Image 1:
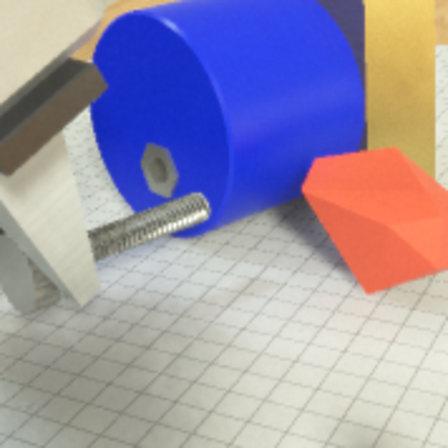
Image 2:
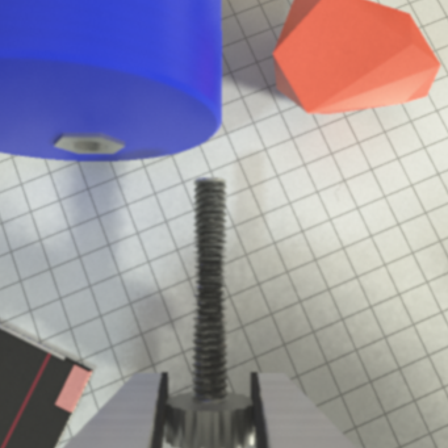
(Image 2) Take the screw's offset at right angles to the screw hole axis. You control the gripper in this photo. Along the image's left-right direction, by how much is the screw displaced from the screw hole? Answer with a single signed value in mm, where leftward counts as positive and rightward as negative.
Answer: -28 mm
